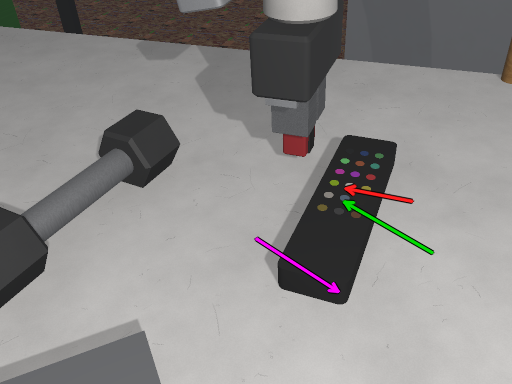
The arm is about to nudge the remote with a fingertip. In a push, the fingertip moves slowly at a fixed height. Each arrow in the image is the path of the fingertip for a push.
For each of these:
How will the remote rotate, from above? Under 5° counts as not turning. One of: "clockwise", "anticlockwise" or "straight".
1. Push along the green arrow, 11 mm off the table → straight
